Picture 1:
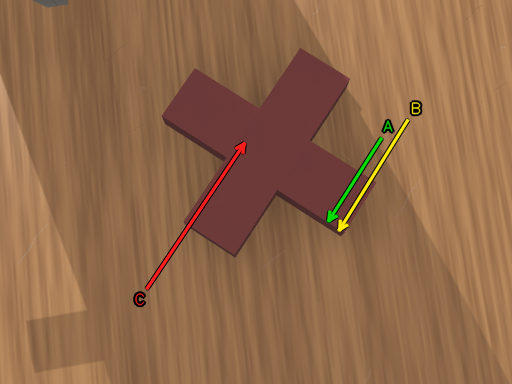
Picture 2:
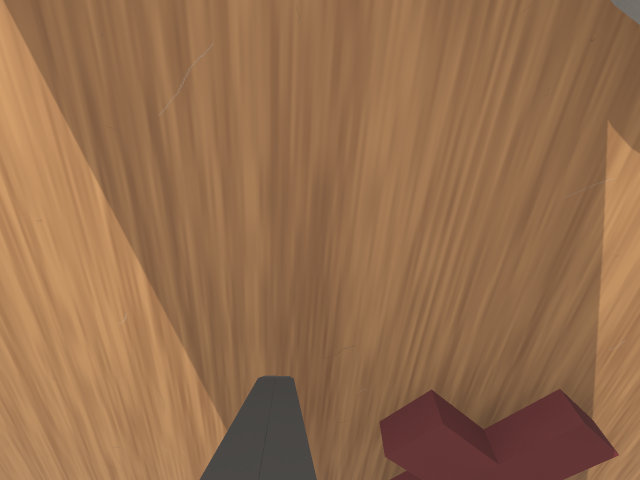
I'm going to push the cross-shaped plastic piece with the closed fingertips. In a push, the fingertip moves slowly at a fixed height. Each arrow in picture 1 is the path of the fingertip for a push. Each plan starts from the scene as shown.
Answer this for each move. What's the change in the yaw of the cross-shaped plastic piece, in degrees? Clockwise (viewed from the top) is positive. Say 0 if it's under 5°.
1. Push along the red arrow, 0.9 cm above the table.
18
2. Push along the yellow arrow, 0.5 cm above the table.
28
